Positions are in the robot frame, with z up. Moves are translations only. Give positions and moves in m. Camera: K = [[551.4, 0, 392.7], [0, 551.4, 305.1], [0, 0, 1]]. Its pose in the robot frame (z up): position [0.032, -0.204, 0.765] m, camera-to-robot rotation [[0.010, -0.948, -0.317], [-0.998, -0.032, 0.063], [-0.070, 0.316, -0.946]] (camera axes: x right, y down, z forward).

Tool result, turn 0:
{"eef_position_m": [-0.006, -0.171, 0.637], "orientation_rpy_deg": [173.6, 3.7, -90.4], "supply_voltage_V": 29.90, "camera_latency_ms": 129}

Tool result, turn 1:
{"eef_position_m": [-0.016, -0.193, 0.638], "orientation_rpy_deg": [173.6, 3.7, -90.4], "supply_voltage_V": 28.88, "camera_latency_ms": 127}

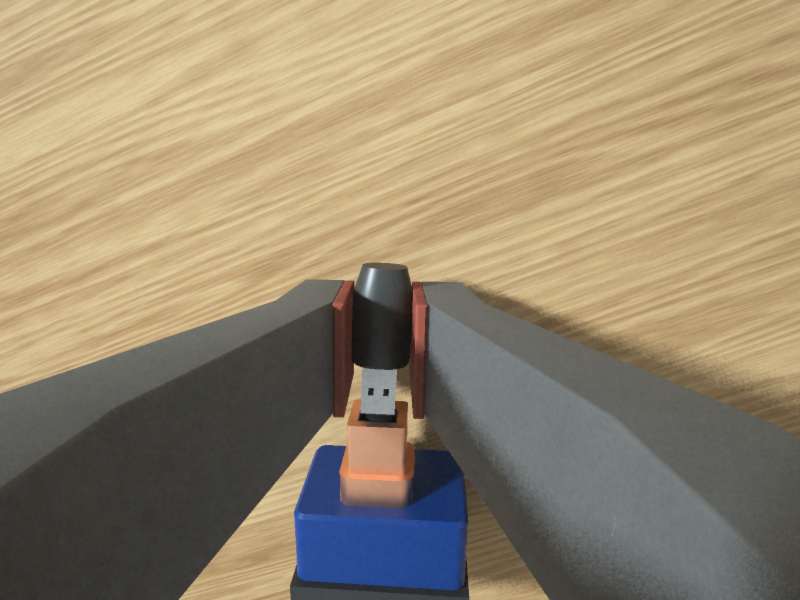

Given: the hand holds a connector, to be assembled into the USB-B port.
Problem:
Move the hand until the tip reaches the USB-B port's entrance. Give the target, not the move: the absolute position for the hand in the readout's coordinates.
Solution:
[-0.018, -0.193, 0.637]
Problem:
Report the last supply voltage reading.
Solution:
28.88 V
